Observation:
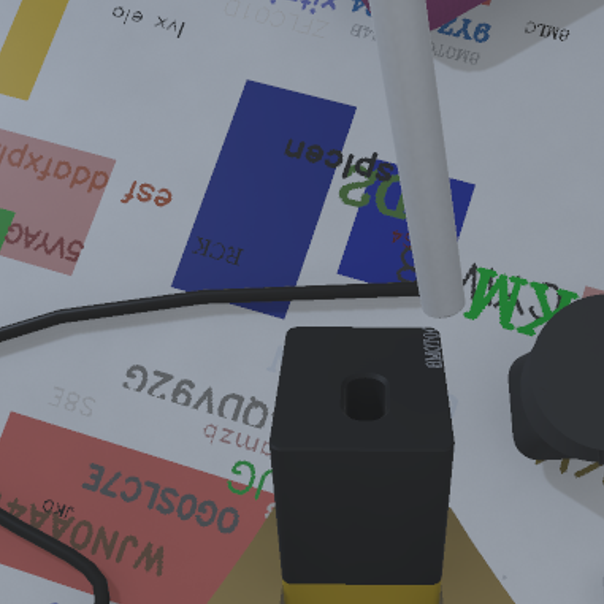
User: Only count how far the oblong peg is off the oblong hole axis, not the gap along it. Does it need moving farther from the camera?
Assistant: No.
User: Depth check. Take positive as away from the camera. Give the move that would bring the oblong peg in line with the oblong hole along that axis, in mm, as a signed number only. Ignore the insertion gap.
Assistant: -1.5
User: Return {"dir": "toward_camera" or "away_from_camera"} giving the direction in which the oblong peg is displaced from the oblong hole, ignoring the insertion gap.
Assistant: {"dir": "away_from_camera"}
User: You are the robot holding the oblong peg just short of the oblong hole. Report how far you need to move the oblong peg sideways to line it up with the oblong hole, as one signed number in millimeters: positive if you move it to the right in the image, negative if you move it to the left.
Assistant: -11.3 mm
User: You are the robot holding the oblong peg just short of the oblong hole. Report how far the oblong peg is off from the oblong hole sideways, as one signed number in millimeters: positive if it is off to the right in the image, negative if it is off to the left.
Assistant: +11.3 mm
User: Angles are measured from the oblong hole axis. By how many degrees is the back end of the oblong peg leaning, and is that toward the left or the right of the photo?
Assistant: 11°, toward the left.
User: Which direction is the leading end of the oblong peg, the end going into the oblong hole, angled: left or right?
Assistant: right
